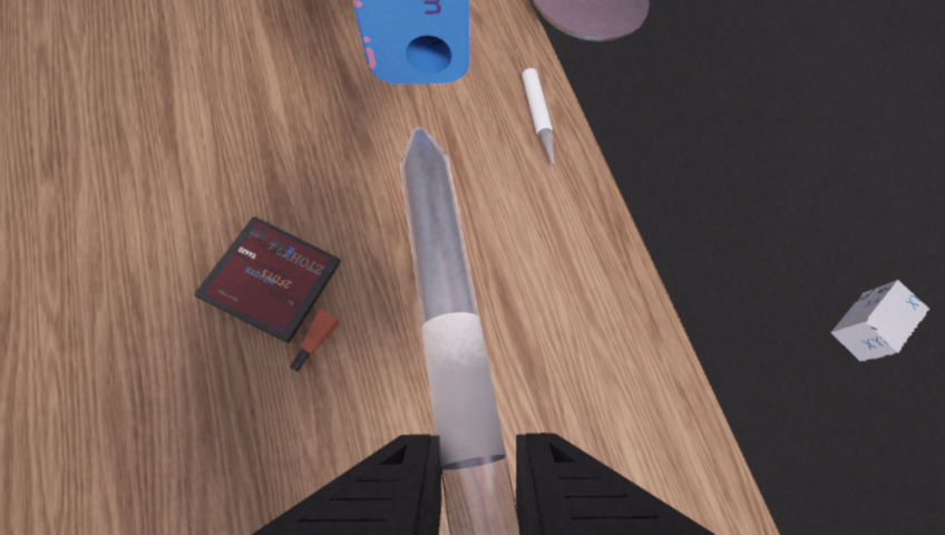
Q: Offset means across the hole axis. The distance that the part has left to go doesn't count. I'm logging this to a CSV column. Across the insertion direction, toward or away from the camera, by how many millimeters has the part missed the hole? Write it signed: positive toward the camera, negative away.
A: -1.6
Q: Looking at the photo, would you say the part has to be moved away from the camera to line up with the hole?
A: No
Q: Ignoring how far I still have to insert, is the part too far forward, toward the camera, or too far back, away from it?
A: It's too far back.
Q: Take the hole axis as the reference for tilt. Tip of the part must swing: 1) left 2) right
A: 2
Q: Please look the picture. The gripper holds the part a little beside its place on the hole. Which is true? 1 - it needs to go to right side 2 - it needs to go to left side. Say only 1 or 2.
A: 1
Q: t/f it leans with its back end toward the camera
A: true
